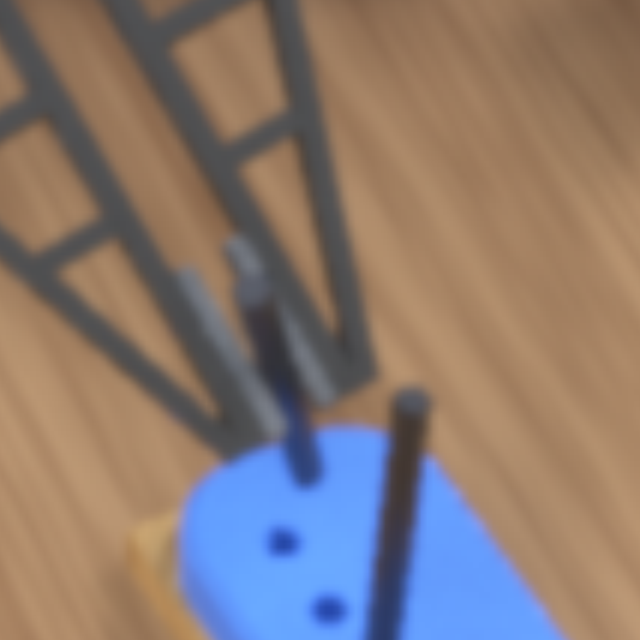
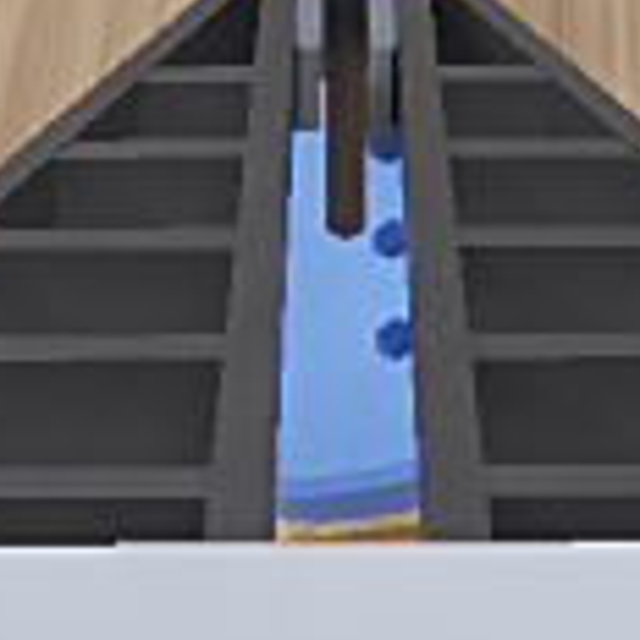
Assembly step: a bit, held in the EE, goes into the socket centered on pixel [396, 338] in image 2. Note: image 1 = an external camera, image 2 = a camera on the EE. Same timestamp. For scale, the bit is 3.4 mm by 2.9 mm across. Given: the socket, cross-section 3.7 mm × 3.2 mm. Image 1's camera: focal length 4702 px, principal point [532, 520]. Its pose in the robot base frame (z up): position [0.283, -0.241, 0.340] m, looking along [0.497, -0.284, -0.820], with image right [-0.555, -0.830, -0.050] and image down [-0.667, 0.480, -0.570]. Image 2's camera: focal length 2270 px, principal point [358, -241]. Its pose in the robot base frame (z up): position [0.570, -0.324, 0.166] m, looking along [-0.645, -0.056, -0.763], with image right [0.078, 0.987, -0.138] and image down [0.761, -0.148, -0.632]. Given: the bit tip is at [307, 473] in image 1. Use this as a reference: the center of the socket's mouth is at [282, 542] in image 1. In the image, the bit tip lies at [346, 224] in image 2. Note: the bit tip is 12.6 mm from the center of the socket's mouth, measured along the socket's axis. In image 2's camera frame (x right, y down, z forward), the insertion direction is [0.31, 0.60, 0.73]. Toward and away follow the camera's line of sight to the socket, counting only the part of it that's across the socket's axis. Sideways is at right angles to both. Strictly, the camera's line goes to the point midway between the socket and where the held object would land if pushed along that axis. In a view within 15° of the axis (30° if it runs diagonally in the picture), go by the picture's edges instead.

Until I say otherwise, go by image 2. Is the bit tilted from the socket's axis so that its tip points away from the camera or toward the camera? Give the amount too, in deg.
2° toward
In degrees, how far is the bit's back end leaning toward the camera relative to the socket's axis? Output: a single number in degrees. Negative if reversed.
-2
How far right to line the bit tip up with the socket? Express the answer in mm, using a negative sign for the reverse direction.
-1.8
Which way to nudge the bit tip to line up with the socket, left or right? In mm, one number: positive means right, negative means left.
-1.8
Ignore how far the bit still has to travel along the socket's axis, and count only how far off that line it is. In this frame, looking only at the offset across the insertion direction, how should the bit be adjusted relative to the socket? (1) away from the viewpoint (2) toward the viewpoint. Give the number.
2
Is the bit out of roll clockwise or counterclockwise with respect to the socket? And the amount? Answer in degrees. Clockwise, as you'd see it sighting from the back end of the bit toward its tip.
Can't tell exactly from this view: somewhere between 23° clockwise and 10° counterclockwise. A closer look or another angle would help.
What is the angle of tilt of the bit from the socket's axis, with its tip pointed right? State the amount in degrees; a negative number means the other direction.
-22
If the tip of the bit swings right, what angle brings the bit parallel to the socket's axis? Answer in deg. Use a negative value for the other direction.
22
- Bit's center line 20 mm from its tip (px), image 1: [280, 385]
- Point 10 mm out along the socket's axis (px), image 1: [289, 466]
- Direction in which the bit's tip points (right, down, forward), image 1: [0.06, 0.34, 0.94]
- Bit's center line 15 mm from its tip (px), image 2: [345, 77]
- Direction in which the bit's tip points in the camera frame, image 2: [0.00, 0.79, 0.61]
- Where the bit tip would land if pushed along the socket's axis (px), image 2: [398, 299]
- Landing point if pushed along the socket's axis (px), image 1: [297, 569]
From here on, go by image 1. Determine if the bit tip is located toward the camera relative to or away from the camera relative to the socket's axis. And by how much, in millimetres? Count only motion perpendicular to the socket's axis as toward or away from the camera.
2.8 mm toward
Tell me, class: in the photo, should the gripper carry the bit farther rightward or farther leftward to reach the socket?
It should carry it farther leftward.
